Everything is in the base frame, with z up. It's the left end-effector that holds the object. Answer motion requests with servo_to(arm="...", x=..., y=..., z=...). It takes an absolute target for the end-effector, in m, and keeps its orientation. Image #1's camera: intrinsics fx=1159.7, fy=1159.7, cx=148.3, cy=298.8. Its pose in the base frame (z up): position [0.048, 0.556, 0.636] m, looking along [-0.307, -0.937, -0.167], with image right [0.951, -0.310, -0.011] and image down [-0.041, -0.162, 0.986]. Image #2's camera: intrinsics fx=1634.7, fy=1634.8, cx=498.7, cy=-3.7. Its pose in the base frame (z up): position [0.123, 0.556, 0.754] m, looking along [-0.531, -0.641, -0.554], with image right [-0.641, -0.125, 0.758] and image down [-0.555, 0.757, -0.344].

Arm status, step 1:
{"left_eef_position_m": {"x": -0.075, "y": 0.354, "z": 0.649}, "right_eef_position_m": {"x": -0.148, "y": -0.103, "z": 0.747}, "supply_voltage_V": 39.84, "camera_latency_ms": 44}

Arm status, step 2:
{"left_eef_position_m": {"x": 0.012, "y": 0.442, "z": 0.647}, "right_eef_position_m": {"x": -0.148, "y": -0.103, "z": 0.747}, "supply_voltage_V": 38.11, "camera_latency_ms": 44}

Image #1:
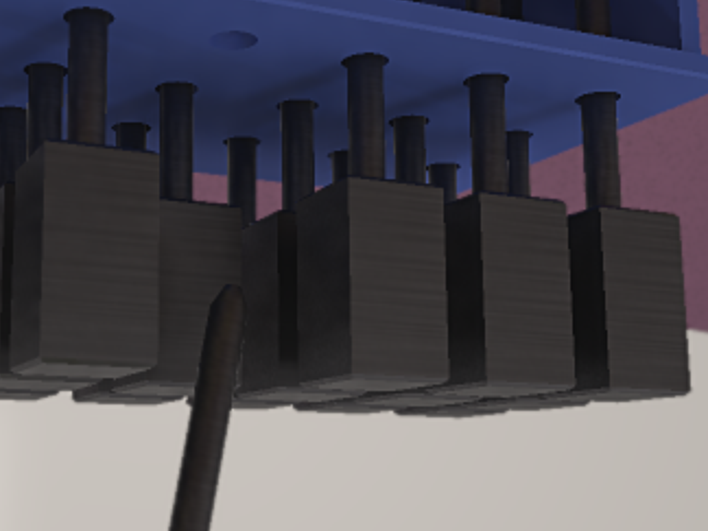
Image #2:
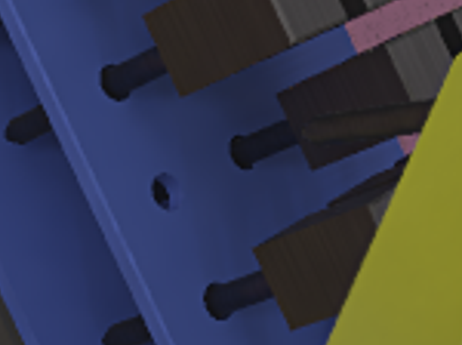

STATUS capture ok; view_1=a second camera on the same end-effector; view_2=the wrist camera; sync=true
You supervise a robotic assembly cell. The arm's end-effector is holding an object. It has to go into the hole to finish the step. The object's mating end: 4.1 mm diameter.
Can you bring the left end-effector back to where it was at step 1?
servo_to(arm="left", x=-0.075, y=0.354, z=0.649)

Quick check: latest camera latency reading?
44 ms

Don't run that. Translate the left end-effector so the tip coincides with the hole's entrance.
servo_to(arm="left", x=0.012, y=0.442, z=0.620)

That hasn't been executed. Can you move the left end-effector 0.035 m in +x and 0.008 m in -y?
servo_to(arm="left", x=0.047, y=0.434, z=0.647)
